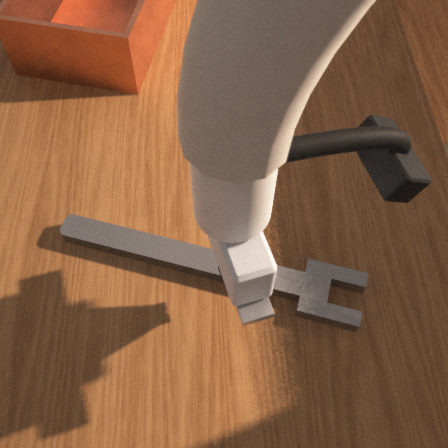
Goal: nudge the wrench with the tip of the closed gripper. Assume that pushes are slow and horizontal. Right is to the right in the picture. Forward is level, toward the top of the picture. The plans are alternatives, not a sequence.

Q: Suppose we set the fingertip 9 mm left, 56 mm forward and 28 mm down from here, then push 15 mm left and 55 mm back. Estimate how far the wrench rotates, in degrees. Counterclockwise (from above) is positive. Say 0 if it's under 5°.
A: 21

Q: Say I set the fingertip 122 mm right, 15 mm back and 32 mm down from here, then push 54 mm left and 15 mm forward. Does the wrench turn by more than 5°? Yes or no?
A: No

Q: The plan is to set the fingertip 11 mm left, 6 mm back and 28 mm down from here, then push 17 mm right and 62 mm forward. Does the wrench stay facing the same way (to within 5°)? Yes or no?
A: No

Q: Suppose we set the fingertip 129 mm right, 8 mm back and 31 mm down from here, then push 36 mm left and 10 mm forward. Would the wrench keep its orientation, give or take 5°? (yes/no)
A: yes
